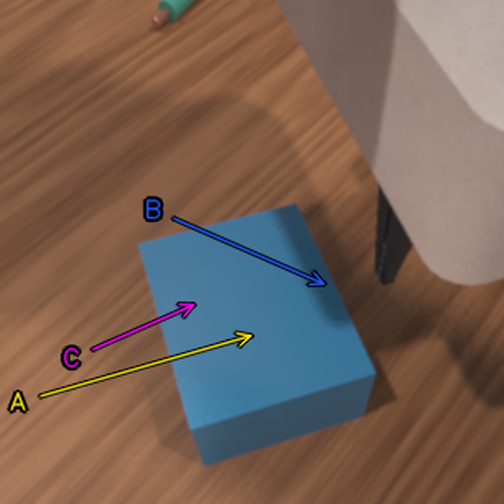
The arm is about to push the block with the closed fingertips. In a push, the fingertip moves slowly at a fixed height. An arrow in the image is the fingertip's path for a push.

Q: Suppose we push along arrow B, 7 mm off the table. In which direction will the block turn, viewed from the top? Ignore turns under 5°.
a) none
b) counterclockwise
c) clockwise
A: c
